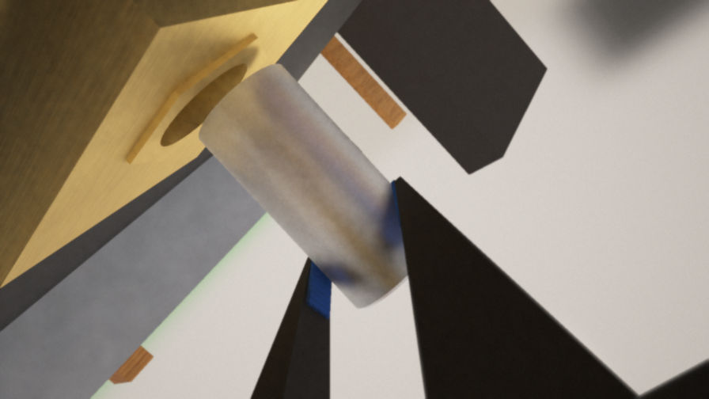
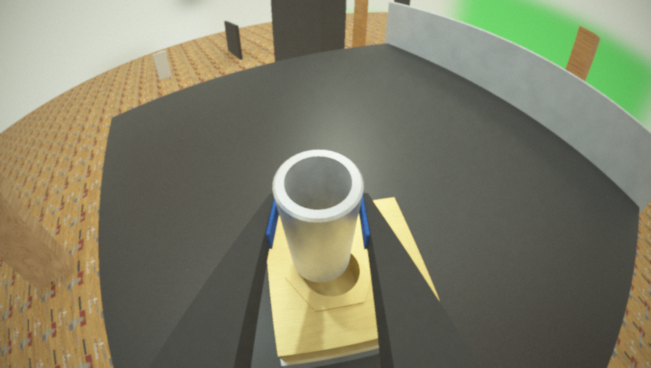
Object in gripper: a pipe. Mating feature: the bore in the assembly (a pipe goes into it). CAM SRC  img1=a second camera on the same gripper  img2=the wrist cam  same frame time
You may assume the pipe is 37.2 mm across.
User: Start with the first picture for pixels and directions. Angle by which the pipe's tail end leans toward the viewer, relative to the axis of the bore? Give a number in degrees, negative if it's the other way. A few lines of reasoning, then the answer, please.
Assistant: If it were straight, the pipe would be seen about 81° from end-on
It's seen about 74° from end-on
Its tail end leans 81 - 74 = 7° toward the viewer, so its leading end points away from the viewer
=> 7
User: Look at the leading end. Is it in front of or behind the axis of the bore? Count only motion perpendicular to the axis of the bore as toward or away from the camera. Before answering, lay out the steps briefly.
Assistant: The first picture: leading end at [242, 104], bore at [205, 105]
The second picture: leading end at [320, 255], bore at [331, 269]
Let g be the gap along the axis, d the offset away from the first picture's camera, and s the offset downward in the first picture
s ≈ -9.1 mm
In the first picture it looks 7.7 mm out along the axis: 0.98 g + 0.2 d + 0.01 s = 7.7
In the second picture it looks 9.1 mm out along the axis: 0.45 g + 0.85 d - 0.29 s = 9.1
Solving: g = 7.2 mm, d = 3.8 mm
=> behind
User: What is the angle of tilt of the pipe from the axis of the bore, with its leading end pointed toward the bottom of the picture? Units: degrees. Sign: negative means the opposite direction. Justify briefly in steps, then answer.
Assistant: Leading end at [242, 104]
50 mm back along its center line: [343, 212]
If it were straight, that would be at [345, 207]
The difference has a component of 5.6 px toward the bottom of the picture
At about 2.89 px/mm, that's 5.6 / 2.89 = 1.9 mm
Its tail end leans asin(1.9 / 50) = 2° that way, so its leading end points toward the top of the picture
=> -2
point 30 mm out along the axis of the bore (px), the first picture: [272, 171]
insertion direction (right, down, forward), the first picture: [-0.69, -0.70, -0.15]
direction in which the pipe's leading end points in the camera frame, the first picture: [-0.68, -0.73, -0.02]
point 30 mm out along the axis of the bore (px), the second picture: [332, 246]
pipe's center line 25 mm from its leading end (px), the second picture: [320, 238]
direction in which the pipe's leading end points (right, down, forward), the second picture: [0.00, 0.61, 0.79]
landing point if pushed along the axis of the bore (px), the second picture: [320, 260]
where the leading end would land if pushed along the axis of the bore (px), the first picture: [227, 88]
